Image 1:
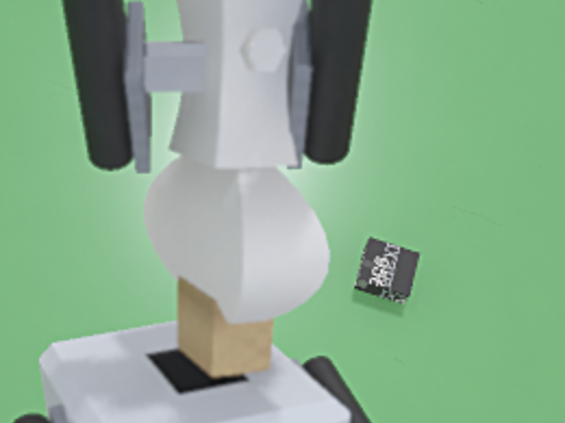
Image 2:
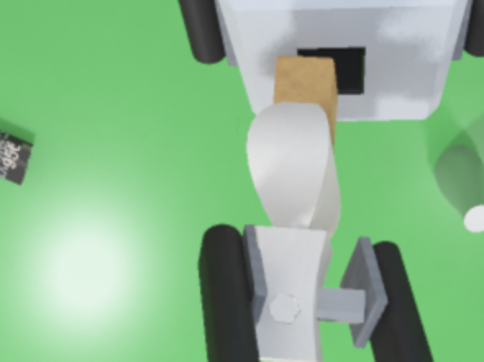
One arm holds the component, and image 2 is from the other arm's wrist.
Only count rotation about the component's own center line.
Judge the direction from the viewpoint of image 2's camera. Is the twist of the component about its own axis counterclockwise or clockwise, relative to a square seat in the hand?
Counterclockwise
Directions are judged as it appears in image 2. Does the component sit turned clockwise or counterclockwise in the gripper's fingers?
Counterclockwise
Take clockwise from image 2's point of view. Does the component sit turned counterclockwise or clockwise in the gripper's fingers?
Counterclockwise
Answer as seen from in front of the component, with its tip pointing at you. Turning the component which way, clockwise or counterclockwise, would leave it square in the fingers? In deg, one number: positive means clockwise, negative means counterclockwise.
-22
